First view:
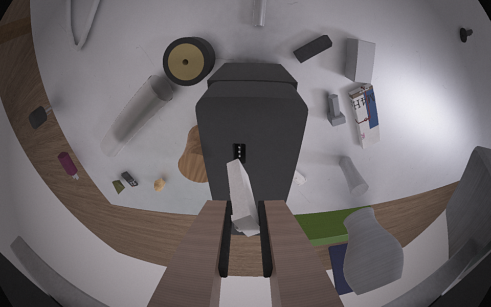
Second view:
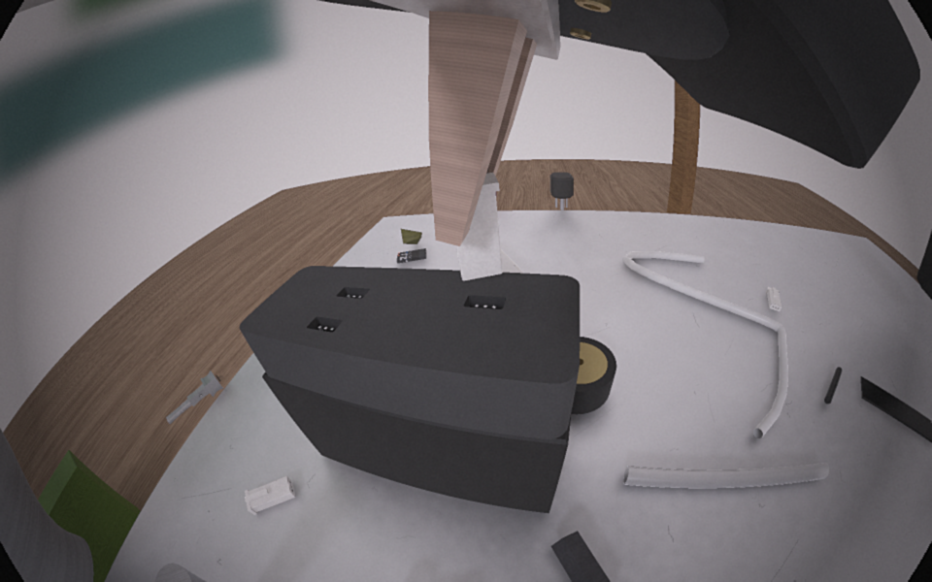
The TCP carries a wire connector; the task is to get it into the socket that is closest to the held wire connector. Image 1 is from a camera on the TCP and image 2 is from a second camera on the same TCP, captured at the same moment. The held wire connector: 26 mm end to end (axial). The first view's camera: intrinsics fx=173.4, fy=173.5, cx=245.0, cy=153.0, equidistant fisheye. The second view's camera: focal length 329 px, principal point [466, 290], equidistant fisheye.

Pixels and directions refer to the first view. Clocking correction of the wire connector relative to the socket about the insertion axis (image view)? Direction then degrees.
CW 22.4 deg

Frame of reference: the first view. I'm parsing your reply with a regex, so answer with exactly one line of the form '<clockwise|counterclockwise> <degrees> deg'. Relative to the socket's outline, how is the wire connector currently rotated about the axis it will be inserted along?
counterclockwise 22.4 deg

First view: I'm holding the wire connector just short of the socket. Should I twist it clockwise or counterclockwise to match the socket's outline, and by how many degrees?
Clockwise, 22.4 degrees.

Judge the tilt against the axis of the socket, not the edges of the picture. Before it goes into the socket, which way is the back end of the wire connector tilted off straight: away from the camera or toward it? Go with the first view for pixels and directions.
The back end is tilted 3.6° toward the camera.

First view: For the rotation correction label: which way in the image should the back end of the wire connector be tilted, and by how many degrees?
Left, 11.2°

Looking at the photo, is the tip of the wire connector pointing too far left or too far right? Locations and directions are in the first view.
It's pointing too far left.

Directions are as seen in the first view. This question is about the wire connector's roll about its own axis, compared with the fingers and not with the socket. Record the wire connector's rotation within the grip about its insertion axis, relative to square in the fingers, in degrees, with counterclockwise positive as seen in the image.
+22.4°
